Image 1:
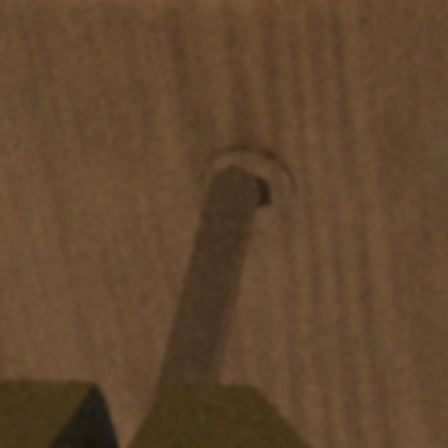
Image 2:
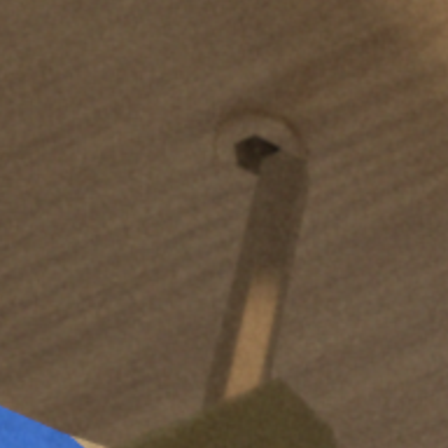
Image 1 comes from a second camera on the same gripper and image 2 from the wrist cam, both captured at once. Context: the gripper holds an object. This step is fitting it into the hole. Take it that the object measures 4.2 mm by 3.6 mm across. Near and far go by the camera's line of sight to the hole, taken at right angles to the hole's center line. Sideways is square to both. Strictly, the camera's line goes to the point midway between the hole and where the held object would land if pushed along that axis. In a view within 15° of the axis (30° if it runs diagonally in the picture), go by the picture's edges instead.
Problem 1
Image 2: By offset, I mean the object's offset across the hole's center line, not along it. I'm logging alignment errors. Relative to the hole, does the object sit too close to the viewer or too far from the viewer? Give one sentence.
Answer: It sits too close to the viewer.

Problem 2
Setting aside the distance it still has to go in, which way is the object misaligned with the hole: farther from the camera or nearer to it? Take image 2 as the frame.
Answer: Nearer

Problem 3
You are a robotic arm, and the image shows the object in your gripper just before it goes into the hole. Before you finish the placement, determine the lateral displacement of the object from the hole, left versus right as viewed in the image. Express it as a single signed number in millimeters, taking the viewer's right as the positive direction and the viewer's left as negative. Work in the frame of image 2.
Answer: +2.4 mm

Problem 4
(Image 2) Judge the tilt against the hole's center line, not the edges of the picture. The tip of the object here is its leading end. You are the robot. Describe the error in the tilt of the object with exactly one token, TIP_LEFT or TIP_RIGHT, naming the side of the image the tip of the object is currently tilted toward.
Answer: TIP_LEFT

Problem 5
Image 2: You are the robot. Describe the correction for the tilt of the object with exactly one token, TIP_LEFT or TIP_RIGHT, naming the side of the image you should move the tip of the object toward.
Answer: TIP_RIGHT

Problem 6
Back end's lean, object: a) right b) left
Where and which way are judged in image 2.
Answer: a
